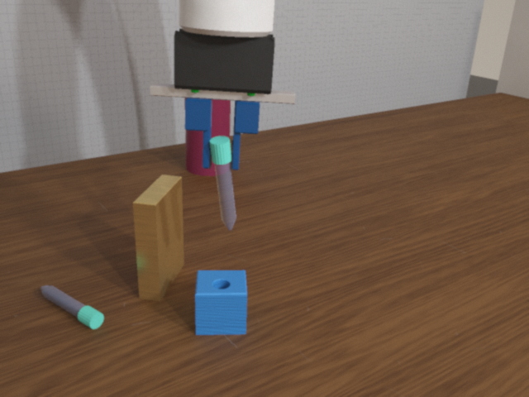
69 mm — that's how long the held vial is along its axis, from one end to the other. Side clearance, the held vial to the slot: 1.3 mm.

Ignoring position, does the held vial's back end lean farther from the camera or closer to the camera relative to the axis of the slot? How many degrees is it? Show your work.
If it were straight, the held vial would be seen about 63° from end-on
It's seen about 55° from end-on
Its back end leans 63 - 55 = 8° closer to the camera, so its lower end points farther from the camera
Answer: closer, 8°
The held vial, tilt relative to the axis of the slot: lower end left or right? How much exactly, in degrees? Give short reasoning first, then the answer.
Lower end at (230, 229)
50 mm back along its center line: (222, 166)
If it were straight, that would be at (230, 161)
The difference has a component of 8.2 px left
At about 1.53 px/mm, that's 8.2 / 1.53 = 5.4 mm
Its back end leans asin(5.4 / 50) = 6° that way, so its lower end points right
Answer: right, 6°
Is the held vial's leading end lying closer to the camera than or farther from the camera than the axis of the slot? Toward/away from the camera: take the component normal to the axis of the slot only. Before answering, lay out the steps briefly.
Lower end at (230, 229), slot at (221, 284)
Gap along the axis ≈ 43.2 mm
Pushed straight in, it lands at (229, 281)
Its miss has a component of 2.3 px farther from the camera
Scale that way ≈ 0.75 px/mm
Offset = 2.3 / 0.75 = 3.1 mm
Answer: farther
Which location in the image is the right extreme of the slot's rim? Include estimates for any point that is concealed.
(230, 284)
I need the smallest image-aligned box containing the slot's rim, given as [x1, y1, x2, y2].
[212, 279, 230, 288]
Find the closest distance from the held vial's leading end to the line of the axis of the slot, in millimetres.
6.5 mm
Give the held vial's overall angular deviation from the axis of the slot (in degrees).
10°
